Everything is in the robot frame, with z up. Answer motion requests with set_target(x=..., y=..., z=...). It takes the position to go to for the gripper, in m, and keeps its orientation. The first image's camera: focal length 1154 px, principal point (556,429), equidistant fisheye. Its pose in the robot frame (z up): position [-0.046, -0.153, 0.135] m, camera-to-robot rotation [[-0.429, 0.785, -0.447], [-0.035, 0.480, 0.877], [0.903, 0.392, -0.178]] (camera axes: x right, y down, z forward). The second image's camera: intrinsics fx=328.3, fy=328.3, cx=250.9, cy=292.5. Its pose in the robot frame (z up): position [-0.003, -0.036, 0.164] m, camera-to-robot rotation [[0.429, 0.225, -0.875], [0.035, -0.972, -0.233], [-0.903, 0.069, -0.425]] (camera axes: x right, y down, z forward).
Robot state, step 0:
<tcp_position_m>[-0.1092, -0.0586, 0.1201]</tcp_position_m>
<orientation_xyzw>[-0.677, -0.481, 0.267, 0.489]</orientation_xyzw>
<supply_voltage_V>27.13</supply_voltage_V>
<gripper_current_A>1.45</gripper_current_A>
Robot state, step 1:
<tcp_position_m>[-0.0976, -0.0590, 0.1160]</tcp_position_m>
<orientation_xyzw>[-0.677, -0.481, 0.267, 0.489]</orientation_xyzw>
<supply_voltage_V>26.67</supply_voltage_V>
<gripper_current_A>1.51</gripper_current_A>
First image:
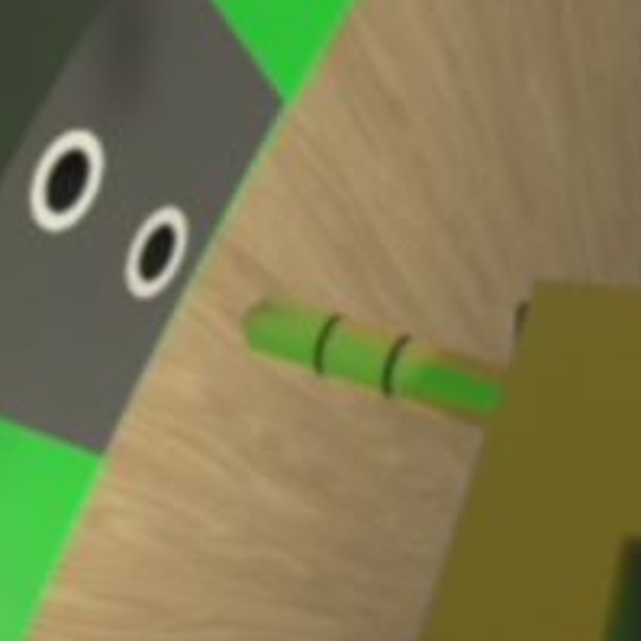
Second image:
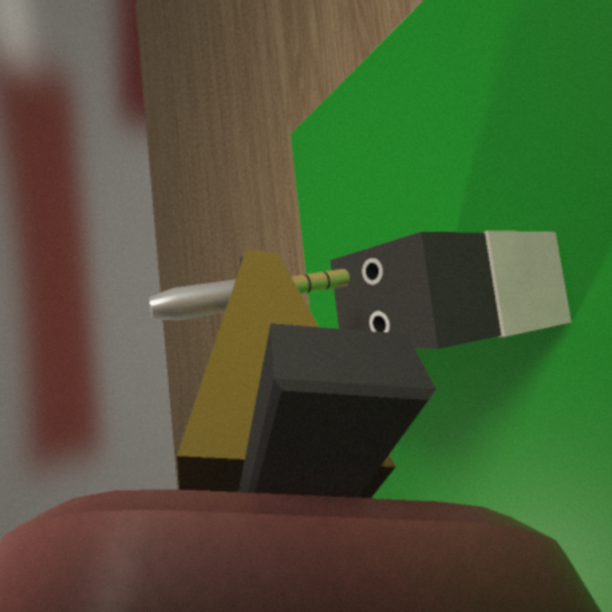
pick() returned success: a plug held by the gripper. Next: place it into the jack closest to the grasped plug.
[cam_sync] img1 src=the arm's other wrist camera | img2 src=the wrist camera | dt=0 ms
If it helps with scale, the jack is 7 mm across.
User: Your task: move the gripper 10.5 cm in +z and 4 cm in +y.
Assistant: set_target(x=-0.0976, y=-0.0190, z=0.2210)
